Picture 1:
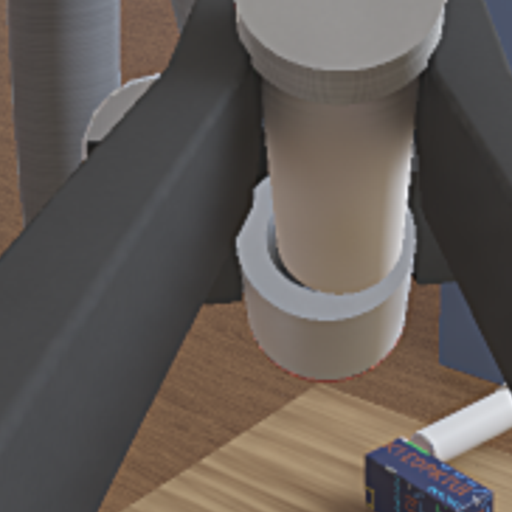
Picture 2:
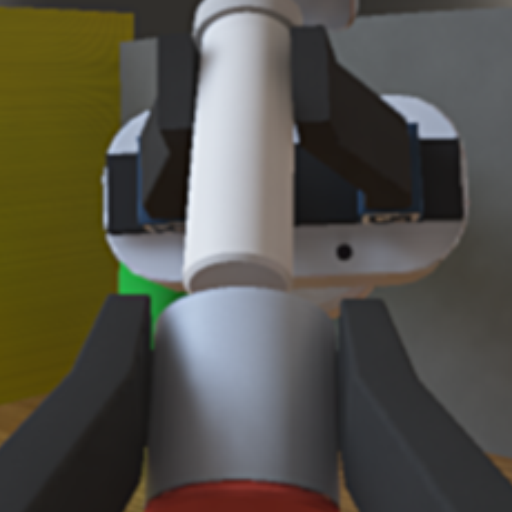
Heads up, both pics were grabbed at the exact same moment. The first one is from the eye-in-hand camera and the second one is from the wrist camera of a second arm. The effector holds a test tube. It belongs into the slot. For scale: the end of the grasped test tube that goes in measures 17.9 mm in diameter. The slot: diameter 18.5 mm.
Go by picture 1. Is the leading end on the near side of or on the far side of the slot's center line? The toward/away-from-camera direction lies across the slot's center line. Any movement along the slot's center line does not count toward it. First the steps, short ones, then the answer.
Picture 1: leading end at [339, 239], slot at [326, 236]
Picture 2: leading end at [237, 287], slot at [245, 334]
Let g be the gap along the axis, d the offset away from picture 1's camera, and s the offset to the right in picture 1
s ≈ 2.0 mm
In picture 1 it looks -0.4 mm out along the axis: 0.42 g + 0.91 d - 0.01 s = -0.4
In picture 2 it looks 7.7 mm out along the axis: 0.87 g + 0.48 d - 0.05 s = 7.7
Solving: g = 12.3 mm, d = -6.1 mm
Answer: Near side
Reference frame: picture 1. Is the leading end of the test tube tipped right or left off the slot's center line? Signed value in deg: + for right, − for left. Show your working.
Leading end at [339, 239]
50 mm back along its center line: [339, 46]
If it were straight, that would be at [344, 46]
The difference has a component of 4.5 px left
At about 9.24 px/mm, that's 4.5 / 9.24 = 0.5 mm
Its tail end leans asin(0.5 / 50) = 1° that way, so its leading end points right
Answer: 1
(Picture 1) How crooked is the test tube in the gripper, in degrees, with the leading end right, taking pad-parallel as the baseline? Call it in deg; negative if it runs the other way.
1
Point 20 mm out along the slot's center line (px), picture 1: [325, 176]
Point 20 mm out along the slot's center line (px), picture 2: [247, 226]
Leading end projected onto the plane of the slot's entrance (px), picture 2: [236, 354]
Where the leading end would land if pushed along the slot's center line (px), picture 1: [339, 272]
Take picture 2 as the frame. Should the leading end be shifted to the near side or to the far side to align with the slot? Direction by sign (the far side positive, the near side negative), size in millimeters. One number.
-6.2
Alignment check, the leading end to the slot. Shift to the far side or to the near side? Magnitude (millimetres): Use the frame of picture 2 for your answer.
Near side, 6.2 mm
